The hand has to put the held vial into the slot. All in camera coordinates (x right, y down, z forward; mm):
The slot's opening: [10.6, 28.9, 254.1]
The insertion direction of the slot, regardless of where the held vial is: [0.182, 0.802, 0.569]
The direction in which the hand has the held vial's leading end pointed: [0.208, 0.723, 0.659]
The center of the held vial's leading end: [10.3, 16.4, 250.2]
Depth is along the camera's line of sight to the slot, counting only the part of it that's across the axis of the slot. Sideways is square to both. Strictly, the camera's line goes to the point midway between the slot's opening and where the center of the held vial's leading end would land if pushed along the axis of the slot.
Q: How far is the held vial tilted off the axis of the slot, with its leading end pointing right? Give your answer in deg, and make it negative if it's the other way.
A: 2
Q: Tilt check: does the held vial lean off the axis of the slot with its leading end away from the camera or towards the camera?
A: Away
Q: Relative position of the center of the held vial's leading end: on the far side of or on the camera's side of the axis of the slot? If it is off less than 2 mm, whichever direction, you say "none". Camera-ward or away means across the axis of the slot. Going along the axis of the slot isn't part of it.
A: Far side
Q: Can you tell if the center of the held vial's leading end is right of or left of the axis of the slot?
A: Right
